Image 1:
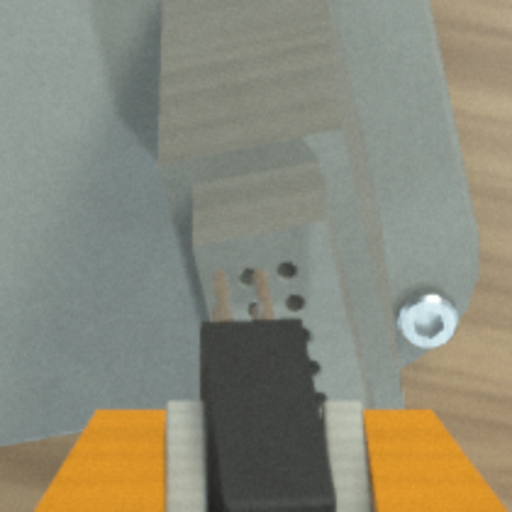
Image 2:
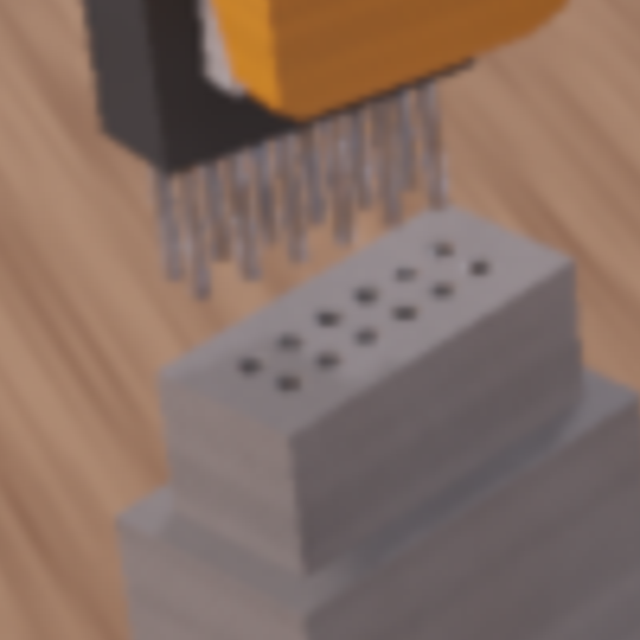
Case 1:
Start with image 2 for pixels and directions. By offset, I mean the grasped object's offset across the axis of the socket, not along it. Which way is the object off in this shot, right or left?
It's off to the left.
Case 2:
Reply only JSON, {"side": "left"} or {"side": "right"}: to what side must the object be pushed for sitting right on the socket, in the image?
{"side": "right"}
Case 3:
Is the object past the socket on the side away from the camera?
No
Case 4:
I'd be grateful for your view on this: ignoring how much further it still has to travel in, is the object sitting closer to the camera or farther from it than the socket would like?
closer
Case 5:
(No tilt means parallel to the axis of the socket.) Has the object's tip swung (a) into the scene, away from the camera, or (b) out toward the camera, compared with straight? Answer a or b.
b
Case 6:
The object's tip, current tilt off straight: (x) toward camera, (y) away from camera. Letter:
x
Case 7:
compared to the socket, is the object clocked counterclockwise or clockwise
clockwise
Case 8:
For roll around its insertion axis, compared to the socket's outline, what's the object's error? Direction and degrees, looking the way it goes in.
Clockwise 12°
